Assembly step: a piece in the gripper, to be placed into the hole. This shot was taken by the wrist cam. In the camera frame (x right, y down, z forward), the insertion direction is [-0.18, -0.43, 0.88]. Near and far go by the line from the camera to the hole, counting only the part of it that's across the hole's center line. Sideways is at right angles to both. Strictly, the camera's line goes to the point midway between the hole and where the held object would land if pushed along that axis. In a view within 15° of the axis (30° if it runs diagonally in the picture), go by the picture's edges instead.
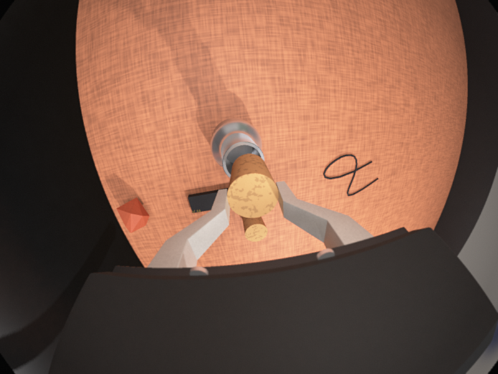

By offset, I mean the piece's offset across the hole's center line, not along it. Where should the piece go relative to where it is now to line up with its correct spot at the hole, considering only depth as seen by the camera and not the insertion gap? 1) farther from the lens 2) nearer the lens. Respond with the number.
2
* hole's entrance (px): (243, 162)
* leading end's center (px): (249, 170)
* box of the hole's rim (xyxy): [225, 145, 261, 179]
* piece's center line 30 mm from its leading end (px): (252, 190)
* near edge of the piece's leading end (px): (242, 155)
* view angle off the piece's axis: 23°
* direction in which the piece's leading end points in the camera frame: [-0.06, -0.47, 0.88]
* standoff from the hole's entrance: 6.9 mm
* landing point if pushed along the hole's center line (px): (247, 166)
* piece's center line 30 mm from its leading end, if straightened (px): (258, 189)
